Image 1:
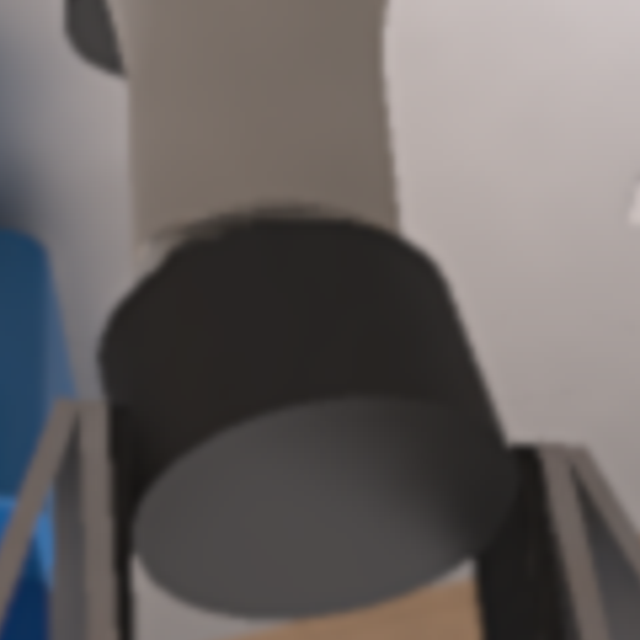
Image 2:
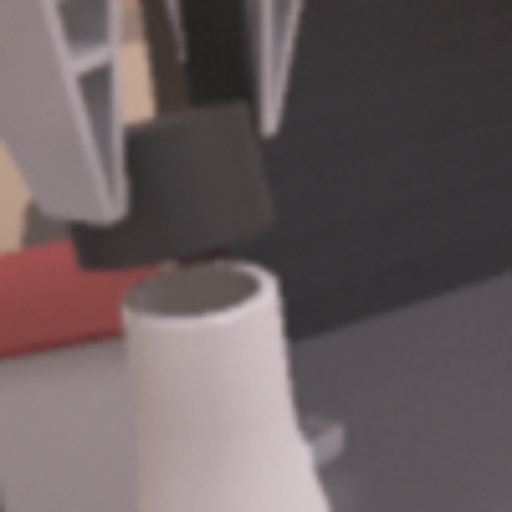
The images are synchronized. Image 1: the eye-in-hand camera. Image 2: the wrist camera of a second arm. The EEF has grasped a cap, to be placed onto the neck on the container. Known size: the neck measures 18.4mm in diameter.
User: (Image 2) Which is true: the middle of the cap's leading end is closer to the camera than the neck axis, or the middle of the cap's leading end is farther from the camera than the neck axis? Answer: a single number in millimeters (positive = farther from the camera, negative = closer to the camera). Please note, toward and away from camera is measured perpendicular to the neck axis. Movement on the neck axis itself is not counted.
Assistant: +0.9

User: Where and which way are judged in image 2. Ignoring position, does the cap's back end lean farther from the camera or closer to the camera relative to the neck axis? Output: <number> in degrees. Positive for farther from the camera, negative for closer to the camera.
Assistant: +13

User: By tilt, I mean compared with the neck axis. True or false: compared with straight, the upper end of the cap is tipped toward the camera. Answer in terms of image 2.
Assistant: False

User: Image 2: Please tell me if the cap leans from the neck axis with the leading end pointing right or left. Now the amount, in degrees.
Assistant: 6° right
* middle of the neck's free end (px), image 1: (266, 275)
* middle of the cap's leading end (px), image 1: (272, 336)
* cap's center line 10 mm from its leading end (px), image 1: (307, 458)
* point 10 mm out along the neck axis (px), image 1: (275, 407)
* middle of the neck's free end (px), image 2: (197, 291)
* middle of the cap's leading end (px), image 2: (176, 245)
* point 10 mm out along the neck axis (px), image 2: (186, 211)
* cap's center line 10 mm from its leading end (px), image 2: (155, 161)
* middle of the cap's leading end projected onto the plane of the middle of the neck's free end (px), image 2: (182, 290)
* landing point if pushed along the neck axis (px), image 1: (267, 261)
